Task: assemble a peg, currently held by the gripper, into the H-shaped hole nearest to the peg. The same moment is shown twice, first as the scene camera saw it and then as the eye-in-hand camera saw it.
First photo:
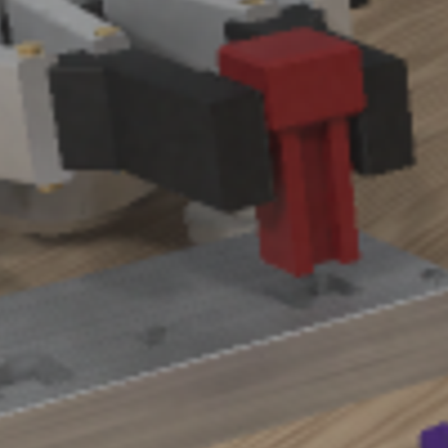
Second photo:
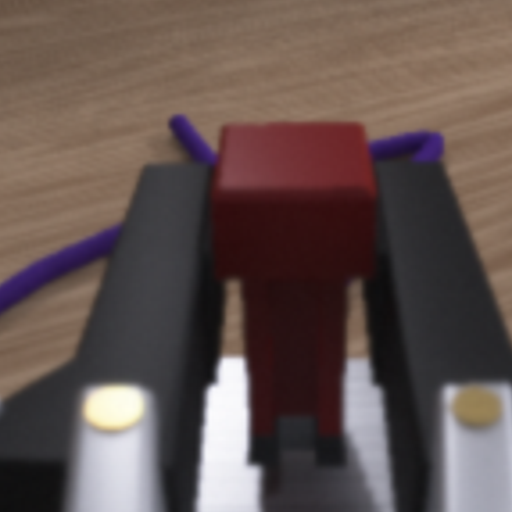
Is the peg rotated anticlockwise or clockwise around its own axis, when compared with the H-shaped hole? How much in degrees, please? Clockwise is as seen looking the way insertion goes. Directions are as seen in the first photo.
0 degrees

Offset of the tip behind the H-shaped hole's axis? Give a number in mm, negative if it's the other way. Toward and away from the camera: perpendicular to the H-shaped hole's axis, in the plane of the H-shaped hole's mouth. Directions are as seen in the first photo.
0

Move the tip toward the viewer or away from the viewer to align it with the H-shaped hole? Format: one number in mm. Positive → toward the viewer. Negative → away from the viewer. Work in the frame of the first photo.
0

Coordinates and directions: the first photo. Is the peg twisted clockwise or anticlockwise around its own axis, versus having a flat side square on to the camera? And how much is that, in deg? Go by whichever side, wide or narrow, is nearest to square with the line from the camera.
Unclear from this view: probably between 15 degrees anticlockwise and 44 degrees anticlockwise. A closer look or another angle would help.
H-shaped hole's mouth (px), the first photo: (313, 291)
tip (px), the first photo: (310, 261)
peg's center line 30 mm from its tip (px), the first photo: (292, 98)
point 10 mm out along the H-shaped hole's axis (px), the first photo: (307, 238)
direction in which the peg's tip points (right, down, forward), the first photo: [0.06, 0.92, 0.39]
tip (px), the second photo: (295, 403)
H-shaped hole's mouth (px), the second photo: (296, 432)
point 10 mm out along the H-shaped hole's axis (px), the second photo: (296, 381)
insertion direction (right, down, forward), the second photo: [0.03, 0.88, 0.47]
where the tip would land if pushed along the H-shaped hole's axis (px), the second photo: (295, 432)
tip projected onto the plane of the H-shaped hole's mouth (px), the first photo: (314, 291)
